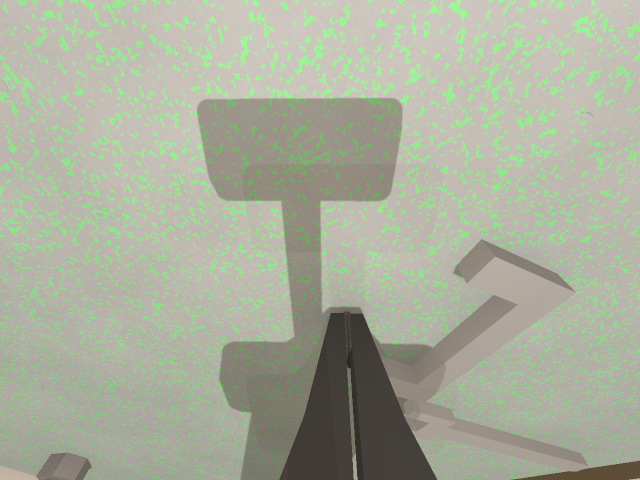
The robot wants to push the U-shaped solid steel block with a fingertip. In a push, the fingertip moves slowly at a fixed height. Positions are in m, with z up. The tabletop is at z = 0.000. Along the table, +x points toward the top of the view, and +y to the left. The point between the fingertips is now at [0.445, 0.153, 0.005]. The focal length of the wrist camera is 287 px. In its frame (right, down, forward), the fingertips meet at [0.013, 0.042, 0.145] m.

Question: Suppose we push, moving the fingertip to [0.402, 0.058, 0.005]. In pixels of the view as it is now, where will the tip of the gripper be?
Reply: [503, 373]

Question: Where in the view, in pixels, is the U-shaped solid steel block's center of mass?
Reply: [456, 340]

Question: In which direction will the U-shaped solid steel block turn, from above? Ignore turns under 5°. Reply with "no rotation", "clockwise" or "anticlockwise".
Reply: anticlockwise
